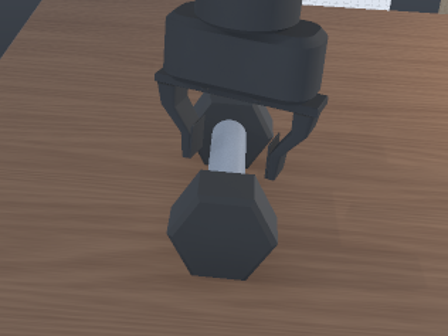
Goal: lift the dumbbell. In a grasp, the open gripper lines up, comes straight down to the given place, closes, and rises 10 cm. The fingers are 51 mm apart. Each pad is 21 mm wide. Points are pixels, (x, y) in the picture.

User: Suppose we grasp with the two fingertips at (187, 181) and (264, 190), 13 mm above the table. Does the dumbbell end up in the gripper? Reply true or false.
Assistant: true
